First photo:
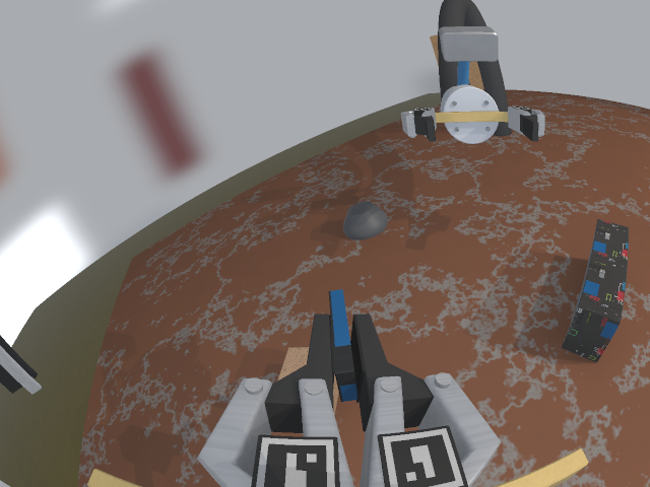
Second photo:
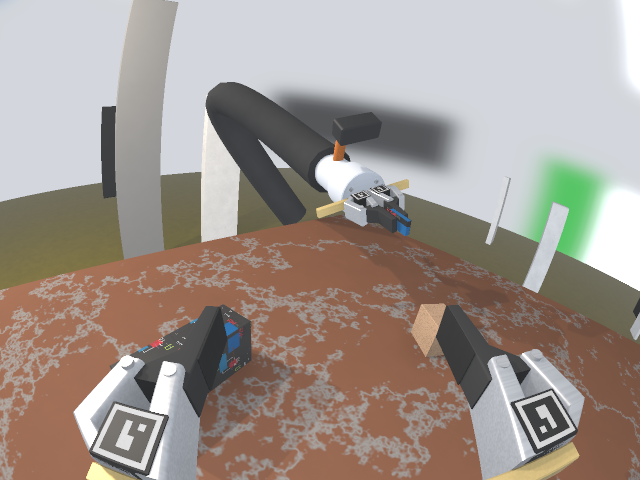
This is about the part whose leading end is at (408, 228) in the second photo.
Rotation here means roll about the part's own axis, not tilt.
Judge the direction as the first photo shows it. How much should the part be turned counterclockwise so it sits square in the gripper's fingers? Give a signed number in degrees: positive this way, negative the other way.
-10

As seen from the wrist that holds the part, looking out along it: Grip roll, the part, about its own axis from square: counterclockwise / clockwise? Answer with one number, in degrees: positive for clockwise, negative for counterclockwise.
-10
